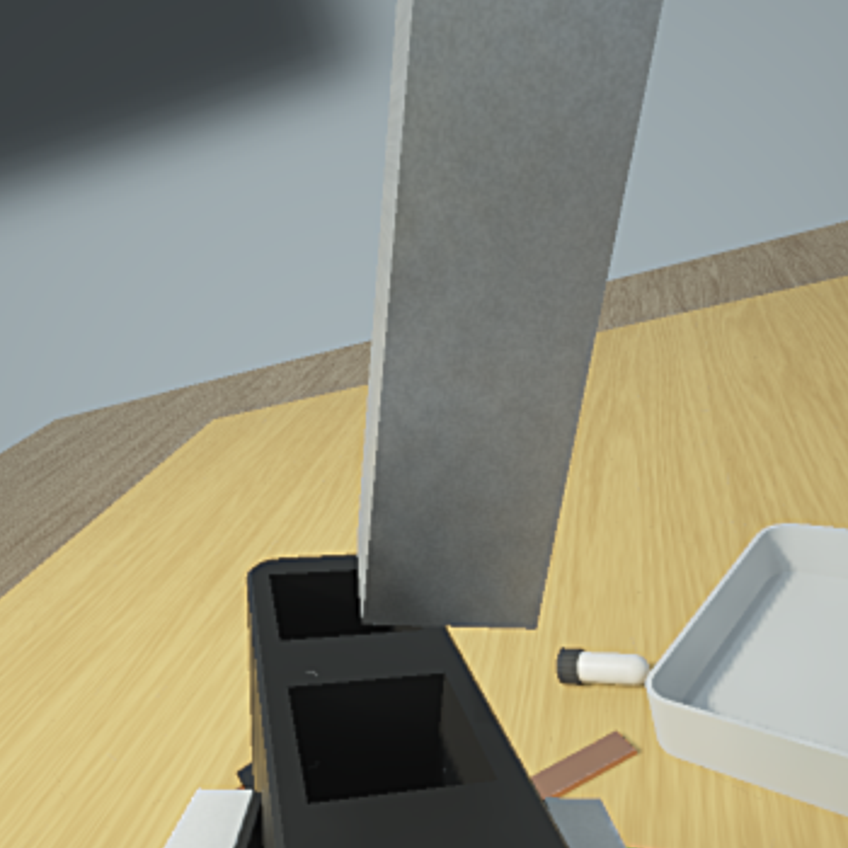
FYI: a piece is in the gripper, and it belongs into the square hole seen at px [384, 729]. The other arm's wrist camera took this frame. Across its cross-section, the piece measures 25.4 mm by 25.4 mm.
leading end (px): (439, 581)
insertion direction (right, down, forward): [-0.05, 0.92, 0.38]
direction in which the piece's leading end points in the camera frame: [-0.09, 0.90, 0.44]
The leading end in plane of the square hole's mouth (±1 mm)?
no
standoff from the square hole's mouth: 16.1 mm
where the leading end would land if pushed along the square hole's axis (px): (432, 667)
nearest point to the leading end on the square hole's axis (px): (389, 634)
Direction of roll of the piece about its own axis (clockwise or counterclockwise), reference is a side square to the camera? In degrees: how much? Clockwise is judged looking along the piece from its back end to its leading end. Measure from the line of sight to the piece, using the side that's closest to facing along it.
11 deg counterclockwise
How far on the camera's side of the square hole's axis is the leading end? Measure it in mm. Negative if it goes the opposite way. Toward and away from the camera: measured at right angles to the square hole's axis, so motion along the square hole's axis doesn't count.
-17.2
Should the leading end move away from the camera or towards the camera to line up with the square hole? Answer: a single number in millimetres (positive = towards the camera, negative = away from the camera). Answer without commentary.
17.2
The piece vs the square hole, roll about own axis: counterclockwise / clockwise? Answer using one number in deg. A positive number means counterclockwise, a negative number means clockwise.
-8
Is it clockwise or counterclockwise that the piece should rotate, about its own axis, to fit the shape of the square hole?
counterclockwise
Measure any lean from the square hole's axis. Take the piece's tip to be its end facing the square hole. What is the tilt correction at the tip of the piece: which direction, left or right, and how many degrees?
Right, 2°
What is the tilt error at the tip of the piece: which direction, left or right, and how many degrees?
Left, 2°
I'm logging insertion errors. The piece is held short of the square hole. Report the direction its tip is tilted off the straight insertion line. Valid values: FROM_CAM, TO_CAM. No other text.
FROM_CAM
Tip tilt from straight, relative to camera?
3° away from the camera.
